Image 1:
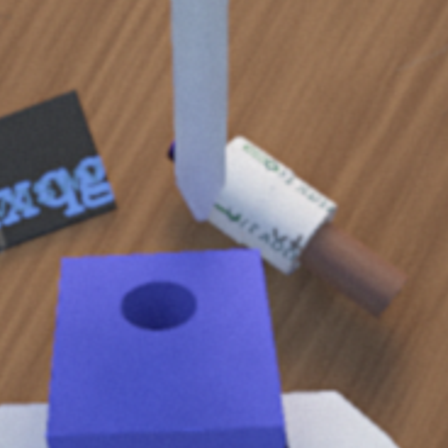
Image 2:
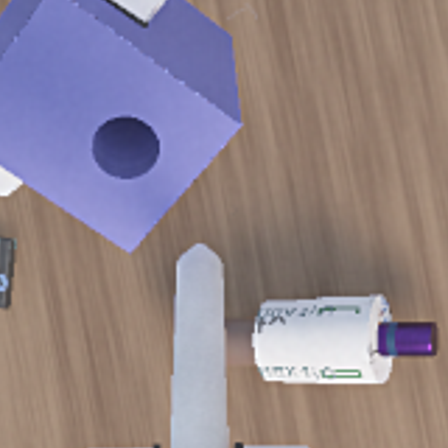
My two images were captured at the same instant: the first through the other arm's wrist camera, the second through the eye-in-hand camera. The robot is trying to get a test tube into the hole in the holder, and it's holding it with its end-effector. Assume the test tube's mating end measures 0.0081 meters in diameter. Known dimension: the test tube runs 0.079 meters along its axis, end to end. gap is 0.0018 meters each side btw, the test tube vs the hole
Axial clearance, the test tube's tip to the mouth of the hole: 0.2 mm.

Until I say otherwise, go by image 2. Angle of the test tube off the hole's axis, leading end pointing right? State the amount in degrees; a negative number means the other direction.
1
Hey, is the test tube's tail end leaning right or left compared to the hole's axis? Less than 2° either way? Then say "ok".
ok
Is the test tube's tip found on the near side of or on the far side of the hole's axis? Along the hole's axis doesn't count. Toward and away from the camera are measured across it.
far side
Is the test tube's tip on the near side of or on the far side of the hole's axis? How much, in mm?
far side, 19 mm
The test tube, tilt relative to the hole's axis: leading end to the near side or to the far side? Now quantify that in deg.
0°
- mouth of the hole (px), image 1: (158, 305)
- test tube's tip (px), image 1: (201, 217)
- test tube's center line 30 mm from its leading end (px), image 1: (200, 49)
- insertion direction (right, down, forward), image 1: [0.07, 0.77, 0.64]
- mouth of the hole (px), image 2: (125, 148)
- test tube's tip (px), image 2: (199, 247)
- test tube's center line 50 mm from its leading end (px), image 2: (199, 422)
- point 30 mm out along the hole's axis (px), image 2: (118, 234)
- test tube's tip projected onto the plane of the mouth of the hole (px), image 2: (199, 247)
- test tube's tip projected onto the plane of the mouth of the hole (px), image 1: (201, 218)
